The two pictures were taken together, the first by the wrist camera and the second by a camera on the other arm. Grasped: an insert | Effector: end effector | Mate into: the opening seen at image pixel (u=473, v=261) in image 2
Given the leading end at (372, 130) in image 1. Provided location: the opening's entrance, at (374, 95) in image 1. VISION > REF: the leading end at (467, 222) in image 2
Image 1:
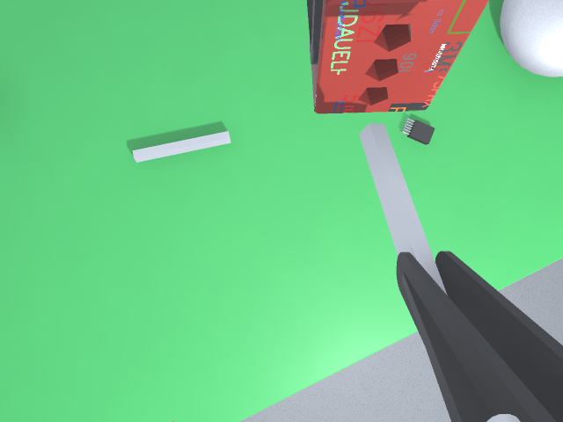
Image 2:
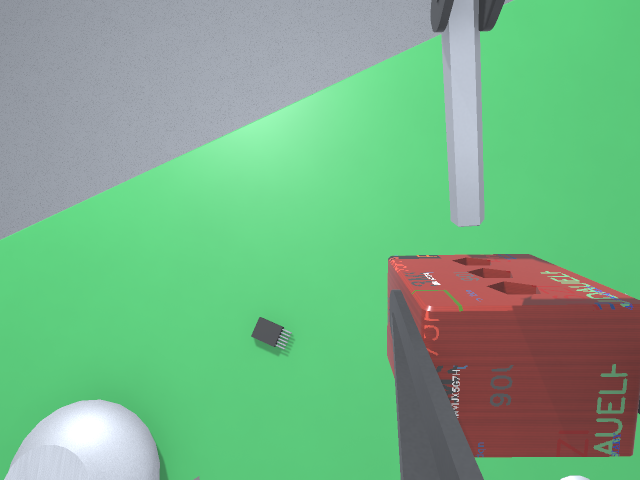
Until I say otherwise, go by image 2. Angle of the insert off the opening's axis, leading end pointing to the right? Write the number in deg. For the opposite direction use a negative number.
4
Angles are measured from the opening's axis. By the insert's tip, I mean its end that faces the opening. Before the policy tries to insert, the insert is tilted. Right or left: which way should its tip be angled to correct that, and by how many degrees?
Left, 4 degrees
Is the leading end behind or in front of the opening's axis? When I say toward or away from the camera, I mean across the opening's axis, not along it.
behind
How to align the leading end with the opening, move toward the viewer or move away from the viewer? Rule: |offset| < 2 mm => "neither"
toward
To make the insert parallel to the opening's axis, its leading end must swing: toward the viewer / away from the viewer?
toward
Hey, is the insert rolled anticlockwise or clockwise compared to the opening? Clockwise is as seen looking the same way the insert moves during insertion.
clockwise
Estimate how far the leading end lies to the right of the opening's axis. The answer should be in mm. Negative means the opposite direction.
-2.0
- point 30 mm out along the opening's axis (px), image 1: (382, 161)
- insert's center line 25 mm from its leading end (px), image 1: (389, 180)
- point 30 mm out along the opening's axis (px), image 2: (477, 165)
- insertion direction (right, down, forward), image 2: [0.02, 0.99, 0.16]
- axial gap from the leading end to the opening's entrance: 11.6 mm
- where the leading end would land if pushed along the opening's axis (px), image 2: (466, 256)
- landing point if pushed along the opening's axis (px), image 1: (369, 107)
